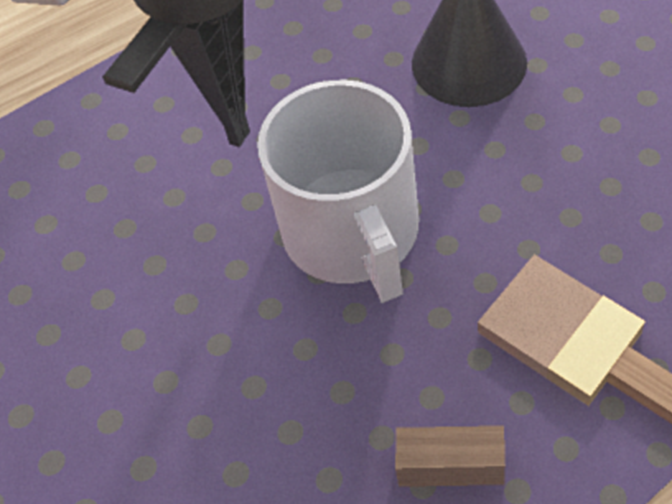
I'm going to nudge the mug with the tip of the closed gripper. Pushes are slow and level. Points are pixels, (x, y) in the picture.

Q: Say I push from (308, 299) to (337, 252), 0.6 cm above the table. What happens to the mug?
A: It slides along with almost no turn.
